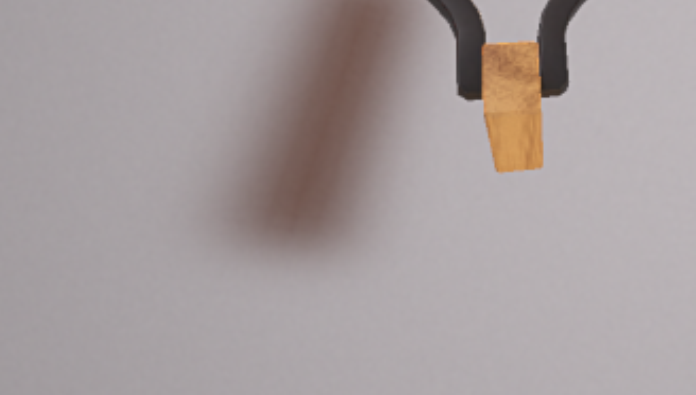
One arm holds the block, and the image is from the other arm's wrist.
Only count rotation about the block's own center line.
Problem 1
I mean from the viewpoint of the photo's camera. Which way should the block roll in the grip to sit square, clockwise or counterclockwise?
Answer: clockwise
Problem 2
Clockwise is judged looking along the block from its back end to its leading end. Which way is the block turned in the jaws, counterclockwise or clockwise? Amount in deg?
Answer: 5° clockwise
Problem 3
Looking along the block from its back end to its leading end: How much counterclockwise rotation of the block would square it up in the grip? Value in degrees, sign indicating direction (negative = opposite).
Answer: 5
